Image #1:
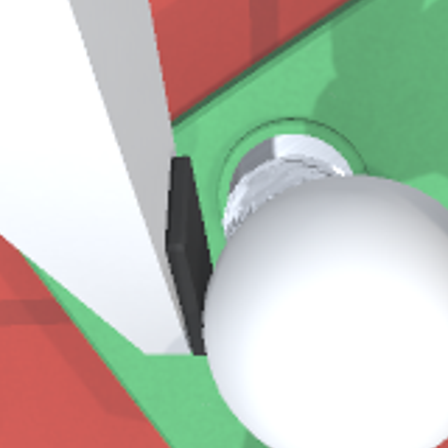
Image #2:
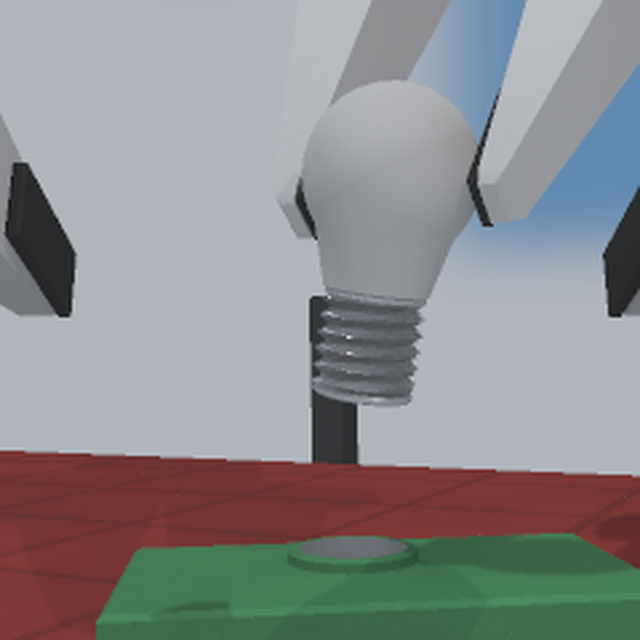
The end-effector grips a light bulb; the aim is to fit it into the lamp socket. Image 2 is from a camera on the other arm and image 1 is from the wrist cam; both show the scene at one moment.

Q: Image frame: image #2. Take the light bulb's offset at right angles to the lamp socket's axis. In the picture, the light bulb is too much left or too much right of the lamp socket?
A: Too much right
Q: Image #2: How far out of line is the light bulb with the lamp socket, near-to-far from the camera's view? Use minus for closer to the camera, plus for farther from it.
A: +1.1 mm
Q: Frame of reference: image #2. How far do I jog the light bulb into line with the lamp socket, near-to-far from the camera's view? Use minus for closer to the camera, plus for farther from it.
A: -1.1 mm
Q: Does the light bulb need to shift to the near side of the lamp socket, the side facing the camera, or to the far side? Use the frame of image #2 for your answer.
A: near
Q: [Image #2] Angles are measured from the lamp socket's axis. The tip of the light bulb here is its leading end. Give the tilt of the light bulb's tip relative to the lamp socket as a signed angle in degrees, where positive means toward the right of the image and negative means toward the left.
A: -8.5°
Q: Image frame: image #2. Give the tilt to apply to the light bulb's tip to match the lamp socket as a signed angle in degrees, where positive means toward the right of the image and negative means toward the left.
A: +8.5°
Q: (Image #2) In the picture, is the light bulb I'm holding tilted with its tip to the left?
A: Yes
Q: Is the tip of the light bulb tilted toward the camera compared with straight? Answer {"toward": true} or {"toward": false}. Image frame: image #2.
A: {"toward": false}
